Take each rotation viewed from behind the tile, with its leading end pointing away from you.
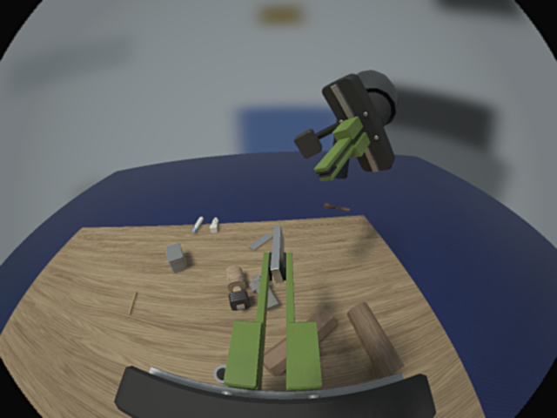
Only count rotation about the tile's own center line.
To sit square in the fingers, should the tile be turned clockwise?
Yes
